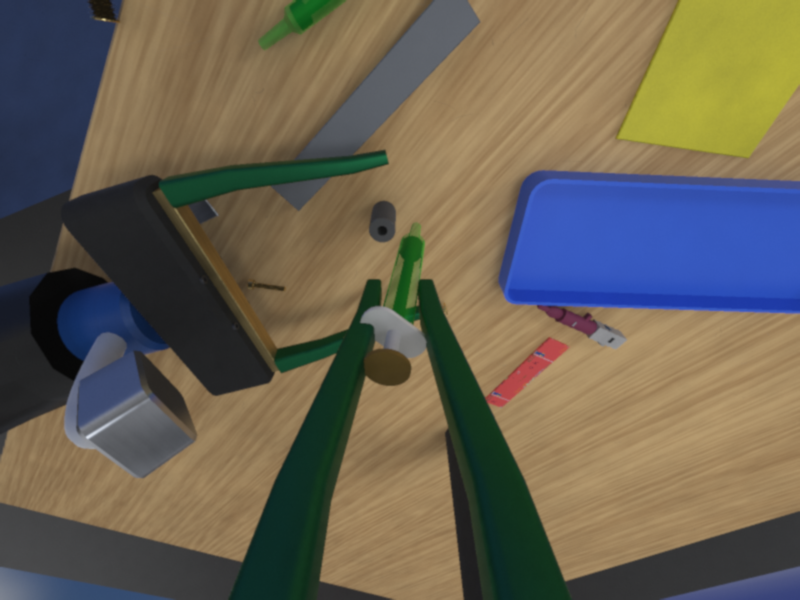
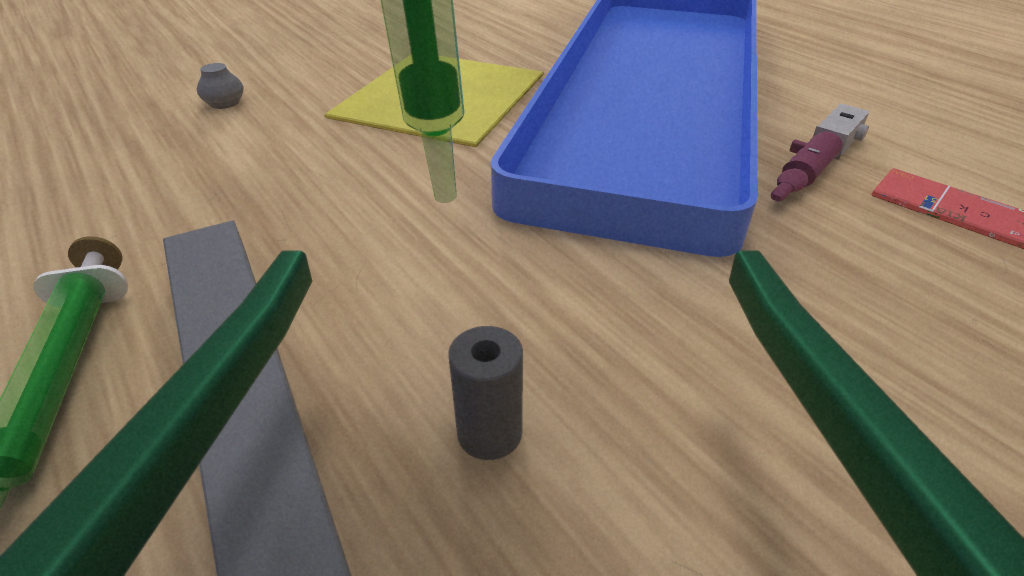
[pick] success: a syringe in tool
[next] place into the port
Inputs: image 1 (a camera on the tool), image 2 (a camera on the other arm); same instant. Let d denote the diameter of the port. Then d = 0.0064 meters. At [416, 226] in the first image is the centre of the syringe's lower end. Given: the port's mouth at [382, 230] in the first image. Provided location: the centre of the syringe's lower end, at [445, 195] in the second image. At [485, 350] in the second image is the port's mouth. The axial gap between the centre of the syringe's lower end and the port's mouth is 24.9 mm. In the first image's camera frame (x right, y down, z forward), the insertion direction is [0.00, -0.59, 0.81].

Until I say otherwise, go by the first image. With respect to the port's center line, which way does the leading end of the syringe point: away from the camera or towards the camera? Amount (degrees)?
0 degrees
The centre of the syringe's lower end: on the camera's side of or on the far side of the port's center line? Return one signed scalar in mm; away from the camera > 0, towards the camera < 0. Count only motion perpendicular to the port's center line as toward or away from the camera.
-13.9
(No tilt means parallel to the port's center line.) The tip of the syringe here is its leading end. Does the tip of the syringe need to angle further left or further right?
Further left
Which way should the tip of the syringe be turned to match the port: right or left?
Left
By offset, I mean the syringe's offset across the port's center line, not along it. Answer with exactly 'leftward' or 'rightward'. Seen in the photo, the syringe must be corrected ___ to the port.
leftward
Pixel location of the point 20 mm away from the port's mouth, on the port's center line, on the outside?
[380, 246]
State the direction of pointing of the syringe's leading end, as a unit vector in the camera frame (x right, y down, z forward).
[0.12, -0.59, 0.80]
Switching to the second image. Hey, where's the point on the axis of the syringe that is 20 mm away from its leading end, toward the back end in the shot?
[433, 113]
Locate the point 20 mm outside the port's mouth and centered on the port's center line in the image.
[482, 279]
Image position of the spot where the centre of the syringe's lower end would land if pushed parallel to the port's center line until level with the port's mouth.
[453, 284]
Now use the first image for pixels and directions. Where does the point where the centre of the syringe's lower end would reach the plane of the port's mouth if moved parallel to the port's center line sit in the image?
[414, 208]
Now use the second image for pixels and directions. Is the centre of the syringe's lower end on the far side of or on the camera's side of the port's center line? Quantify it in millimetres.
Far side, 22.7 mm
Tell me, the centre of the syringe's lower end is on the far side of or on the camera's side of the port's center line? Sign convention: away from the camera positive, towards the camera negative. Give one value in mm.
+22.7
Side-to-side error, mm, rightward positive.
-6.1 mm
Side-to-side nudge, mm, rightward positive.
6.1 mm
